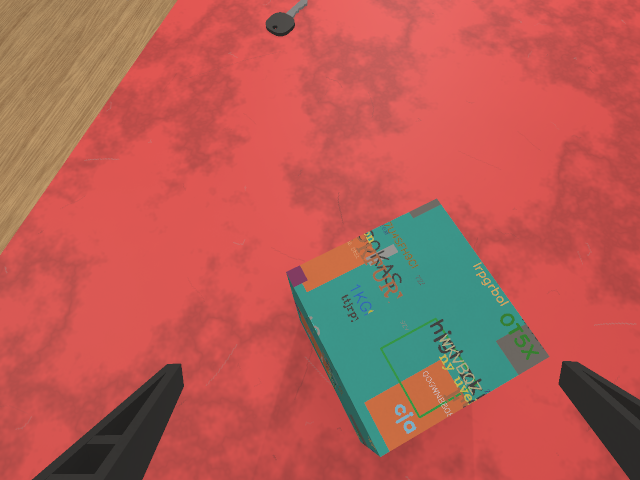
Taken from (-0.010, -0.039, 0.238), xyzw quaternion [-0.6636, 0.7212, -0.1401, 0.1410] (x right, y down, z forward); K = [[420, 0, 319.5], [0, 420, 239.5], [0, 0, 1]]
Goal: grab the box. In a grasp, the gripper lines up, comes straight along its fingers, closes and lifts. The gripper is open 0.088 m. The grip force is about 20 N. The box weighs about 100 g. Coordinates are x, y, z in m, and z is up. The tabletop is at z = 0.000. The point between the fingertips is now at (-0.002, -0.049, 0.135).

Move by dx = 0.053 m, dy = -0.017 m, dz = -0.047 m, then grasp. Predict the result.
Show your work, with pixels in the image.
Open fingertips: (271, 240) and (499, 238)
Their height above the table: 0.088 m
Way in: clear.
The fingers overlap it by 0.001 m from their tips.
They meet a corner or a slope.
That's too steep for friction to hold.
Answer: It slips out as the fingers close.

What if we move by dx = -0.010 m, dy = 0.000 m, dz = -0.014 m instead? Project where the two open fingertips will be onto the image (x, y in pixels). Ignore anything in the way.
(198, 419) and (542, 417)

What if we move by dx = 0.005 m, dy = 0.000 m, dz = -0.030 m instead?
(214, 367) and (505, 365)
